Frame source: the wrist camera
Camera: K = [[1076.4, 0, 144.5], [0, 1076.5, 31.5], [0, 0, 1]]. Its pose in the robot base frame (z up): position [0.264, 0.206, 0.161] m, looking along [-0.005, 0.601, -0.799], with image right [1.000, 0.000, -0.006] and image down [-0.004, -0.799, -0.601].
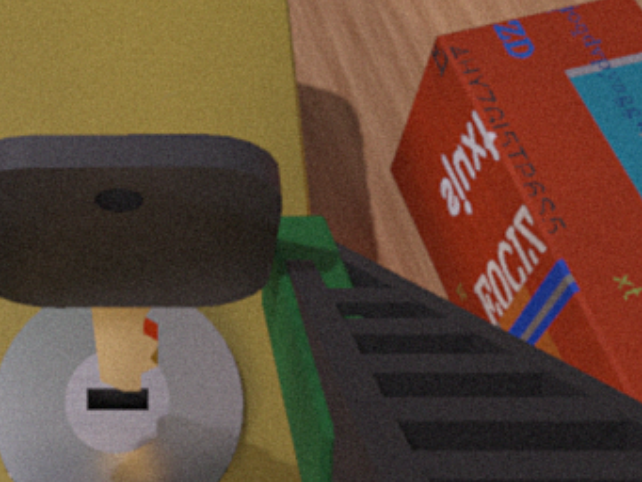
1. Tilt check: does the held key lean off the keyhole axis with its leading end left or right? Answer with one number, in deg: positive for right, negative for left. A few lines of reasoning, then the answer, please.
Leading end at (131, 381)
50 mm back along its center line: (117, 158)
If it were straight, that would be at (121, 163)
The difference has a component of 3.5 px left
At about 12.75 px/mm, that's 3.5 / 12.75 = 0.3 mm
Its top leans asin(0.3 / 50) = 0° that way
So: 0

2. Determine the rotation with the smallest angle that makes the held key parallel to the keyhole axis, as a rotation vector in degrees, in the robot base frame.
[1, 0, 0]

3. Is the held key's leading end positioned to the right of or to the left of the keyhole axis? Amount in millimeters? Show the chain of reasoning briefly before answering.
Leading end at (131, 381), keyhole at (117, 399)
Gap along the axis ≈ 8.7 mm
Pushed straight in, it lands at (132, 406)
Its miss has a component of 14.6 px right
Scale that way ≈ 8.19 px/mm
Offset = 14.6 / 8.19 = 1.8 mm
So: Right, 1.8 mm

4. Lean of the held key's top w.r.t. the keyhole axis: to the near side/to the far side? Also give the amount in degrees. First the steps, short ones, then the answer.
If it were straight, the held key would be seen about 19° from end-on
It's seen about 20° from end-on
Its top leans 20 - 19 = 1° to the far side, so its leading end points to the near side
So: Far side, 1 deg

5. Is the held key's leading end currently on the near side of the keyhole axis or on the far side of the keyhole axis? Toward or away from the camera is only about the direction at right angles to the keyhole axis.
Near side

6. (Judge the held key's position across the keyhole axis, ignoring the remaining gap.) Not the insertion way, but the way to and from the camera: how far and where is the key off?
1.0 mm too close to the camera

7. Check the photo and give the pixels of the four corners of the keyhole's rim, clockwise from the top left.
(87, 388), (148, 388), (148, 410), (86, 410)

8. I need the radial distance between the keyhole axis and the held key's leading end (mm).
2.0 mm

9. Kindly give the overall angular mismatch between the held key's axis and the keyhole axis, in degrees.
1 deg
